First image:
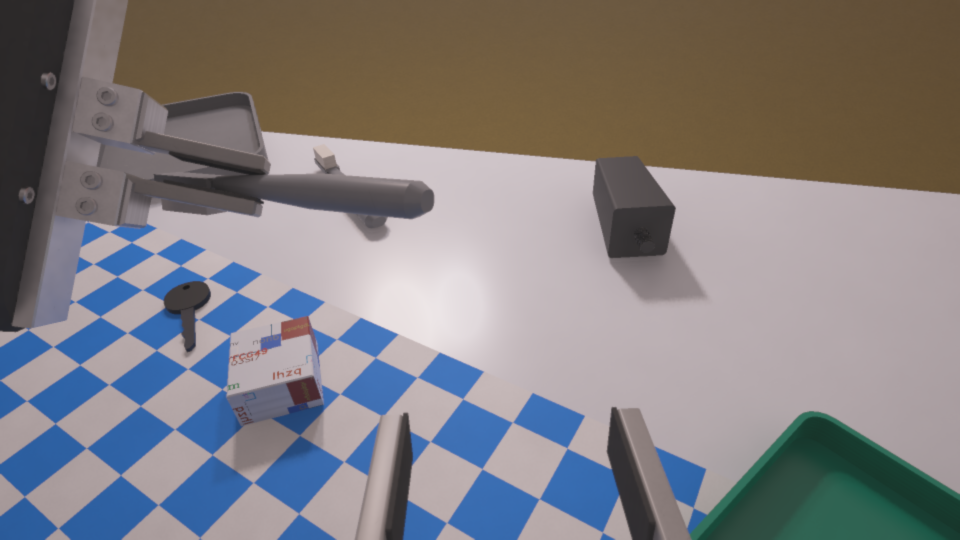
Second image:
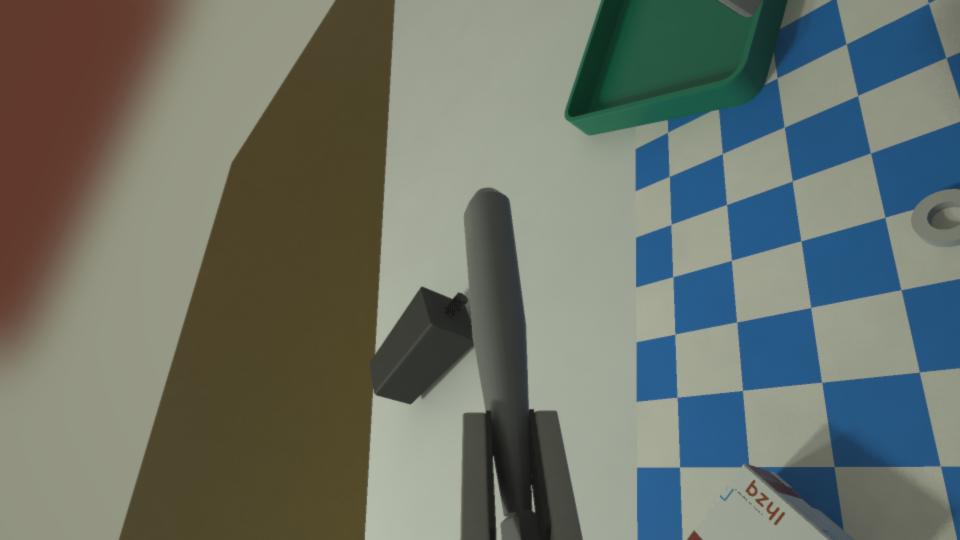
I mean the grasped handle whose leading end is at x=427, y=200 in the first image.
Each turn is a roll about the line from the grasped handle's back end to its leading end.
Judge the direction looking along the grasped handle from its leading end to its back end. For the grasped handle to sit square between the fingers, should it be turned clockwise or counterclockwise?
clockwise
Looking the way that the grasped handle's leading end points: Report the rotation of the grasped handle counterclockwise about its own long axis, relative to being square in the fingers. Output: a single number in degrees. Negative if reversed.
-17
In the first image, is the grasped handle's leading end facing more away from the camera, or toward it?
toward
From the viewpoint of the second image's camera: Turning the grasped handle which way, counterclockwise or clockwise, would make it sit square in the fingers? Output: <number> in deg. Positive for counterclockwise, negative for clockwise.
17
